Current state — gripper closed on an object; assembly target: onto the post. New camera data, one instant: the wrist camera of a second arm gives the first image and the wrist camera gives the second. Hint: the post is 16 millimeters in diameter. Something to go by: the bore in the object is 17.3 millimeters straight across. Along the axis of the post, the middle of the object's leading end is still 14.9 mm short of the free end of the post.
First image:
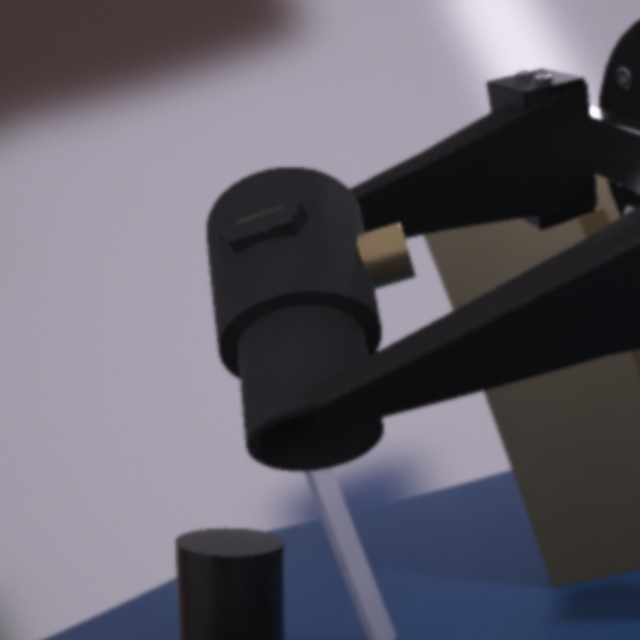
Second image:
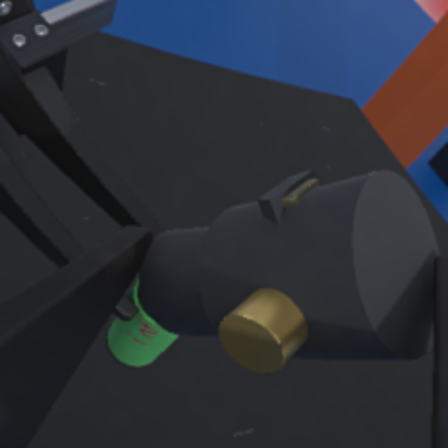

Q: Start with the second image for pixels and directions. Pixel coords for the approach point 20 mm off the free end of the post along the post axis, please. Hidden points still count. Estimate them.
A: (220, 228)
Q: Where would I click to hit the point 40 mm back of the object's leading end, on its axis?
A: (375, 268)
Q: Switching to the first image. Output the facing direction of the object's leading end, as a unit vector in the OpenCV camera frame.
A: [0.17, 0.79, -0.59]
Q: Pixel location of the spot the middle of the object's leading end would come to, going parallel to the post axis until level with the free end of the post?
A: (314, 542)
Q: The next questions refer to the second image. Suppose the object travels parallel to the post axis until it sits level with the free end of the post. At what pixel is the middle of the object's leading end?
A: (162, 304)
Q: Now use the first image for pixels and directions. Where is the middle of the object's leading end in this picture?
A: (315, 442)
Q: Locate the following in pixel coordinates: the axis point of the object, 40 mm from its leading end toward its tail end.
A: (286, 245)
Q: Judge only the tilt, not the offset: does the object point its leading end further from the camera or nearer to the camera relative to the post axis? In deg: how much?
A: nearer, 34°
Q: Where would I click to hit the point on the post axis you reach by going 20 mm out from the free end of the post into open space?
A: (229, 405)
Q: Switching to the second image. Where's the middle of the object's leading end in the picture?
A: (179, 282)
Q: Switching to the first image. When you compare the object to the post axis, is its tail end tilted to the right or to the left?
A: left
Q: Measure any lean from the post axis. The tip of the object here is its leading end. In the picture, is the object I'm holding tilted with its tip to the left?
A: No
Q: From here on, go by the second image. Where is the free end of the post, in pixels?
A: (193, 263)
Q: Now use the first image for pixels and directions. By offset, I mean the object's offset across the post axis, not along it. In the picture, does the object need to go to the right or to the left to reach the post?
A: It needs to go to the left.
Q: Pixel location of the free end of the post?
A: (229, 540)
